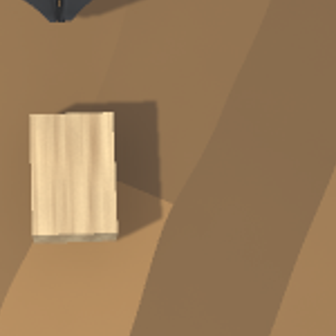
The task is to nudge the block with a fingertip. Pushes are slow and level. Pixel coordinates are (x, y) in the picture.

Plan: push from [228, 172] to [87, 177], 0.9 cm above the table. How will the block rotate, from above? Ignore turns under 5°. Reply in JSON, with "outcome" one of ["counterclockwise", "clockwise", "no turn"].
{"outcome": "no turn"}
